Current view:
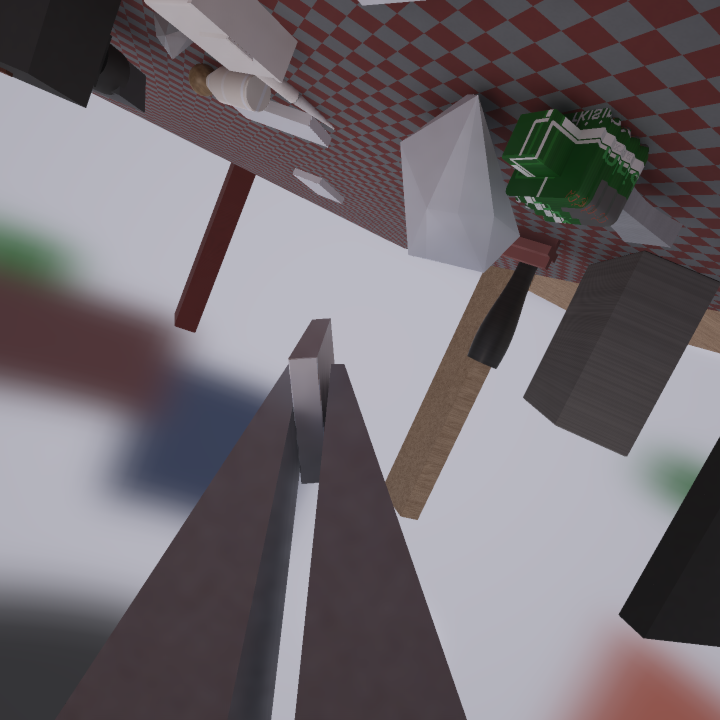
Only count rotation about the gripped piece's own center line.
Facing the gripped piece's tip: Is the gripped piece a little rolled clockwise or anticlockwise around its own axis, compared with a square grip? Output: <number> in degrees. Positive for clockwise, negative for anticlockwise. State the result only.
4

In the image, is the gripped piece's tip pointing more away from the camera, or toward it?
away

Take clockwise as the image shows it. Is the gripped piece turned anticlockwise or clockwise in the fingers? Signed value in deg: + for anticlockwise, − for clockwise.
4
